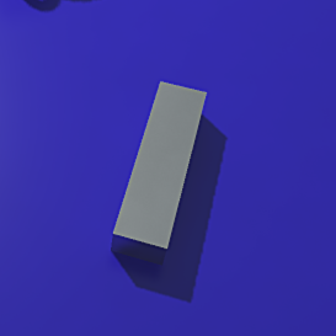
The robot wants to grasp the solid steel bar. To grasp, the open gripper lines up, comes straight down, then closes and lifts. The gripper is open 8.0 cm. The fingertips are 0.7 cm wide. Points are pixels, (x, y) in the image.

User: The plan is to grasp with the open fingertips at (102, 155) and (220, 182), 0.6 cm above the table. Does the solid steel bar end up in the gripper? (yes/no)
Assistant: yes
